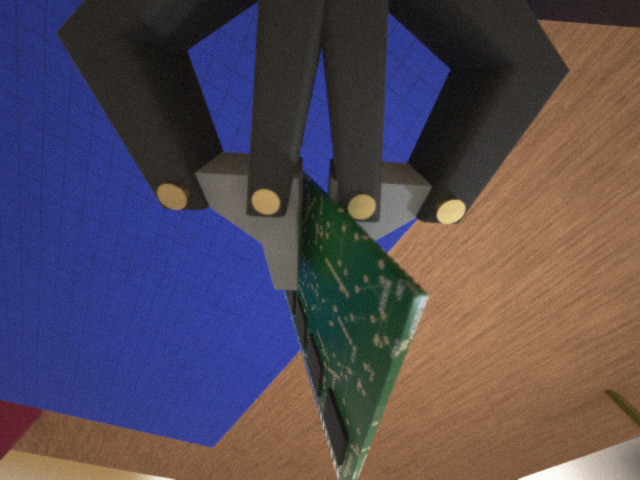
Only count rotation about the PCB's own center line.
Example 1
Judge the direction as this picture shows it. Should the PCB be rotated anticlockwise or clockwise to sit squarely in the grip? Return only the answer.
clockwise

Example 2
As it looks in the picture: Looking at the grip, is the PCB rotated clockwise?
no

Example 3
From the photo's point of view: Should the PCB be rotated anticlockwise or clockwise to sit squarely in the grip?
clockwise

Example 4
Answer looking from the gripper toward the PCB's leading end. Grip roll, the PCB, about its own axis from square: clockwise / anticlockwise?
anticlockwise
